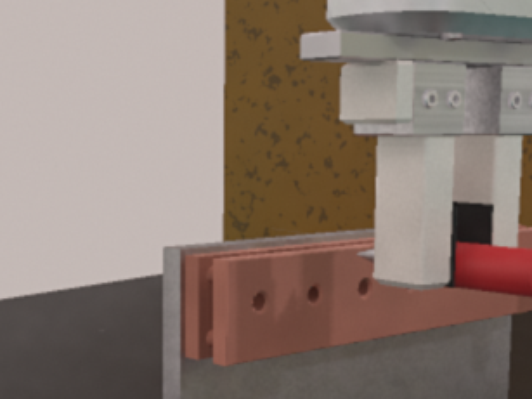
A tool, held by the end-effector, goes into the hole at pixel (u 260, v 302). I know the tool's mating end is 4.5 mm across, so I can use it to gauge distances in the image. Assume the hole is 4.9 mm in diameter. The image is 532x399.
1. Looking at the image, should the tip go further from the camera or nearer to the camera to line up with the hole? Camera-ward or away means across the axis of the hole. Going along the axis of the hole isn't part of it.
nearer
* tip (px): (358, 254)
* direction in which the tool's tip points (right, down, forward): [-0.64, -0.11, 0.76]
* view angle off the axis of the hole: 45°
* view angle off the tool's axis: 50°
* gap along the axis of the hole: 21.4 mm
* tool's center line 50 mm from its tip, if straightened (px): (519, 271)
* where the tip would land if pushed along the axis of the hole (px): (300, 247)
